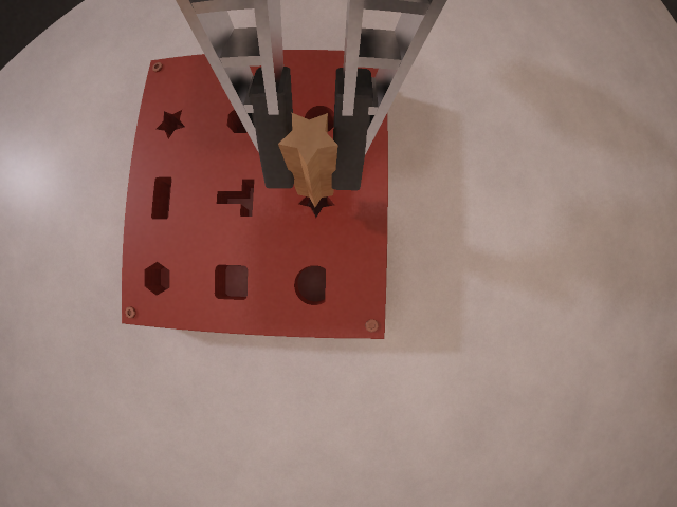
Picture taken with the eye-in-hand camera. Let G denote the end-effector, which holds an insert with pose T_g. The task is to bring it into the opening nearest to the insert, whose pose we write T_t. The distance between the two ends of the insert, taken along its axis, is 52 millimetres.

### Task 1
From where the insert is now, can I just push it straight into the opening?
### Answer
Yes. It's lined up and straight, so slide it straight in.
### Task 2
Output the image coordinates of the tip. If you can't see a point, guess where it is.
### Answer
x=315, y=189
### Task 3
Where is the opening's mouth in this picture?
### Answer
x=316, y=198
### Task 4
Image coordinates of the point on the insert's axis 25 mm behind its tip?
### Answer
x=313, y=170
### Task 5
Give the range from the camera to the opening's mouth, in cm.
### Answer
14.3 cm
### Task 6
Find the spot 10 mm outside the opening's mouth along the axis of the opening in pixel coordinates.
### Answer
x=316, y=193
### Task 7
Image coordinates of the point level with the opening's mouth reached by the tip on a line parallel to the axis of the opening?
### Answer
x=317, y=198
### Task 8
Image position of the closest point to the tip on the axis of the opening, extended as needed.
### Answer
x=315, y=189
